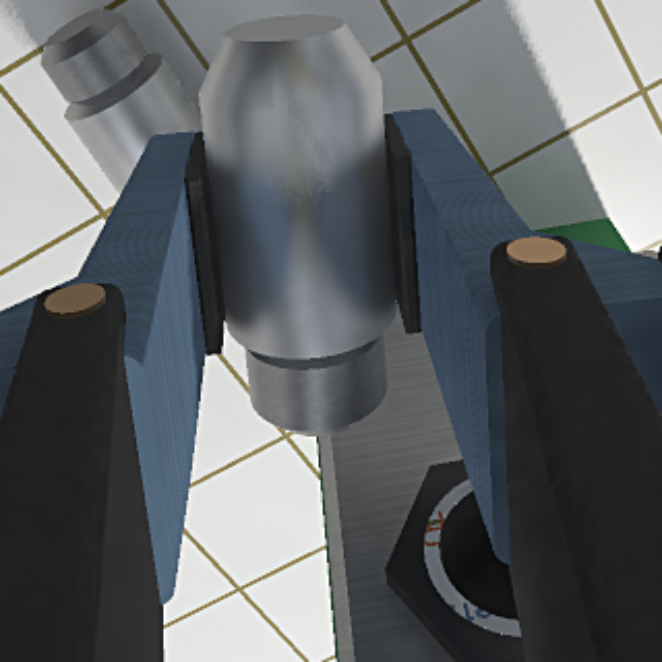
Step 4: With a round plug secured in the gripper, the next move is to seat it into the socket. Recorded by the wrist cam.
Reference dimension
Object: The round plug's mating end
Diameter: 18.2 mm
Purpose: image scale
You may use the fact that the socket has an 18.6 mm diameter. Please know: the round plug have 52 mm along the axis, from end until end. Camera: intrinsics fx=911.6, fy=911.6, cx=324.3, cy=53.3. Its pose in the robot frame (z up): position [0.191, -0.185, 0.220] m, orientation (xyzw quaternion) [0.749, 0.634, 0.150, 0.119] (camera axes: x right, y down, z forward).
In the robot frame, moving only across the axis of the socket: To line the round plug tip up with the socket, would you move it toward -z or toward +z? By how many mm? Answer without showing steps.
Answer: 18.3 mm +z
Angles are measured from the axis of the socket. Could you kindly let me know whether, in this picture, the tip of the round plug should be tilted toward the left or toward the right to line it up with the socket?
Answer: The tip should be tilted toward the right.
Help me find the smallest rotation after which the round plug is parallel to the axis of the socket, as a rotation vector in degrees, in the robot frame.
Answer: [0, 8, 5]
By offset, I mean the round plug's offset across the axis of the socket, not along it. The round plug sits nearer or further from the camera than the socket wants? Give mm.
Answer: Further, 17.4 mm.
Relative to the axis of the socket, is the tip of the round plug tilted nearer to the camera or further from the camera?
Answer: nearer
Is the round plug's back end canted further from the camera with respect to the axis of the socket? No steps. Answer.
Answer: yes
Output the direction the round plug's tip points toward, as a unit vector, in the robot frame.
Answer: [0.99, -0.08, 0.15]
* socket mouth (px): (517, 545)
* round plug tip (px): (320, 405)
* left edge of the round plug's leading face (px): (272, 409)
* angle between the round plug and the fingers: 90°
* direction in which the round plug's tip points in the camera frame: [0.08, 0.97, 0.24]
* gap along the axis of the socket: 9.0 mm
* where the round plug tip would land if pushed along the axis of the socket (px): (330, 456)
